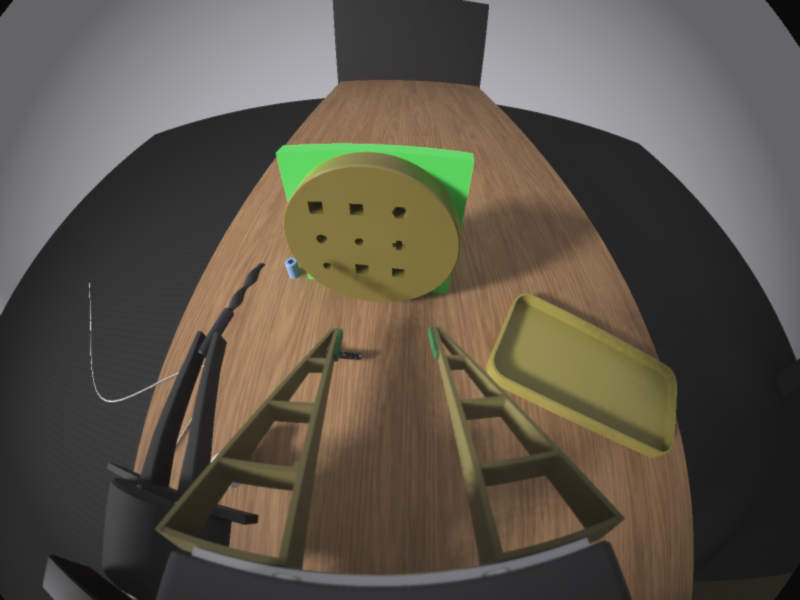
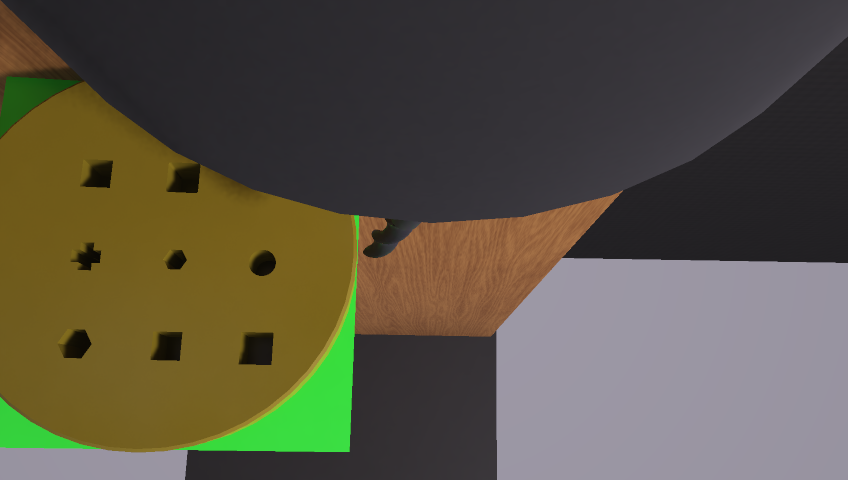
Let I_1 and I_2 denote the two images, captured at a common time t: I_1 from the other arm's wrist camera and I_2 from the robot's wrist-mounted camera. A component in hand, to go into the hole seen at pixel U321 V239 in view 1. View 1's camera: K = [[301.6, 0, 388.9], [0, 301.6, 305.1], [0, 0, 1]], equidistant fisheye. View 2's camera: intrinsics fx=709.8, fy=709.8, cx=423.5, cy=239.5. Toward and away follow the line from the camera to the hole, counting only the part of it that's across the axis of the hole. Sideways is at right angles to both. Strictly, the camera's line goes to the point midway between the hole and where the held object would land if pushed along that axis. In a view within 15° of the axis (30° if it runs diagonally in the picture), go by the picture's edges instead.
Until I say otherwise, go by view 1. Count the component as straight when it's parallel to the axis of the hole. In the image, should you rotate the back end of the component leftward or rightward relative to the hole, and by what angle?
Rightward, 7°

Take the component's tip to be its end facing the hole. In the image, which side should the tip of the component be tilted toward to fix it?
Left

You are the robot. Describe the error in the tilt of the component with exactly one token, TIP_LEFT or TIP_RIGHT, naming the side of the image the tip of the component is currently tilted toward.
TIP_RIGHT

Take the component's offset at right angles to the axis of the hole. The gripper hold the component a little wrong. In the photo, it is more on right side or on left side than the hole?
Left side

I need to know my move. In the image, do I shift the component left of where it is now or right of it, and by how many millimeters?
Right of it, 37.9 mm

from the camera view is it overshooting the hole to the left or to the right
to the left
